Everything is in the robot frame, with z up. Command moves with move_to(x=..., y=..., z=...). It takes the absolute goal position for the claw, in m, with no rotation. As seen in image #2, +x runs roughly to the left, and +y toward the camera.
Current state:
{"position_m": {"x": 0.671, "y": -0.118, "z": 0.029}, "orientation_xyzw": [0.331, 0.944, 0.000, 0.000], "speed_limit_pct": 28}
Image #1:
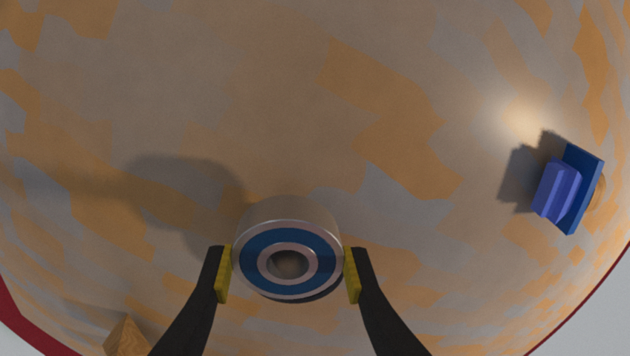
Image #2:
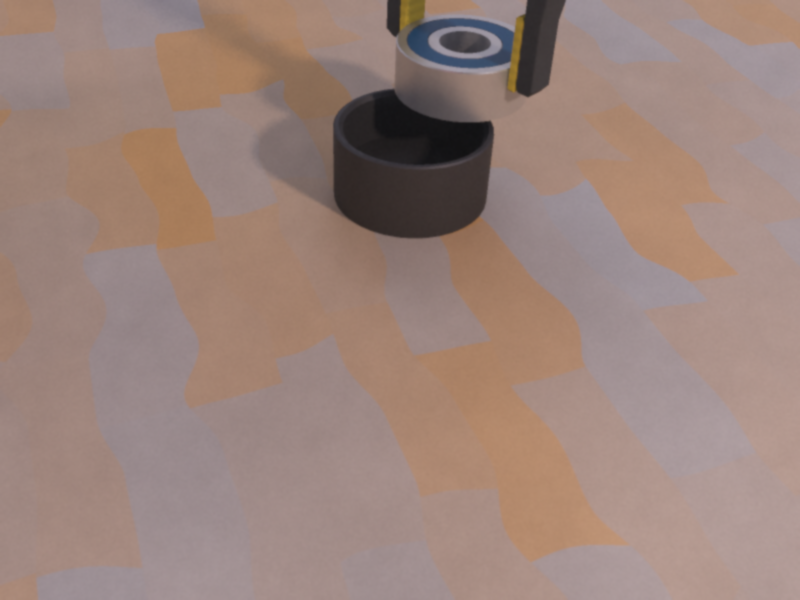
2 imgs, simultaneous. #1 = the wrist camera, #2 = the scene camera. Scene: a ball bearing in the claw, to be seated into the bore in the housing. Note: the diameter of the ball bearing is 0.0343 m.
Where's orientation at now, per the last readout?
[0.331, 0.944, 0.000, 0.000]

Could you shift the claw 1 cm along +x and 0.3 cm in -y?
move_to(x=0.681, y=-0.121, z=0.029)
